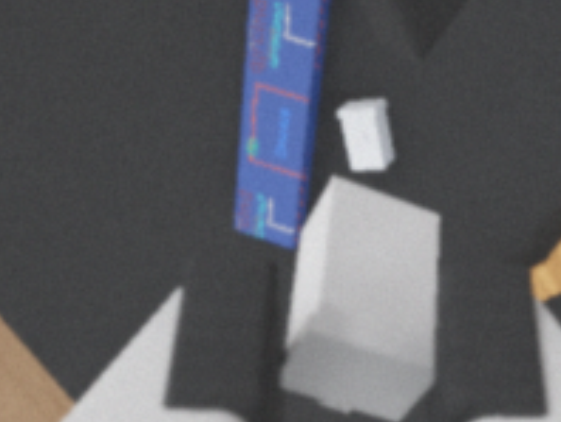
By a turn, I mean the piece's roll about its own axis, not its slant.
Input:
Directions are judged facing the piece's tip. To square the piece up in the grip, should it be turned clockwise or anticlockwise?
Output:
Clockwise
